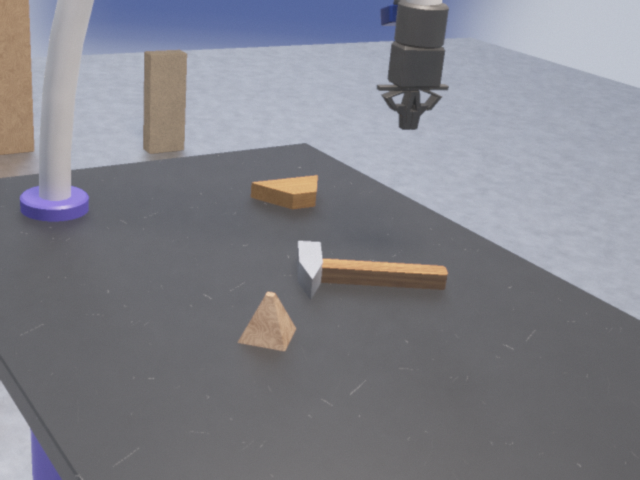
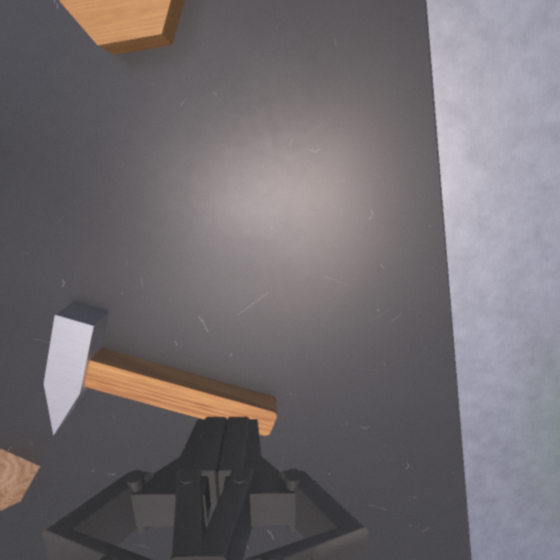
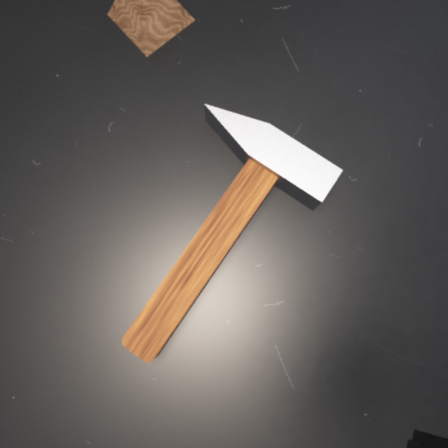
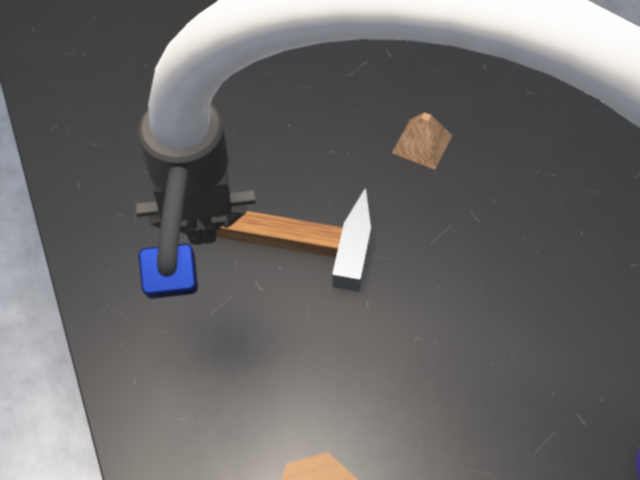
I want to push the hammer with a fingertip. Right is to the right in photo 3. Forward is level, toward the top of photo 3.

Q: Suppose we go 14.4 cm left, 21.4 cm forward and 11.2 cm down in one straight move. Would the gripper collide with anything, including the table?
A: No.
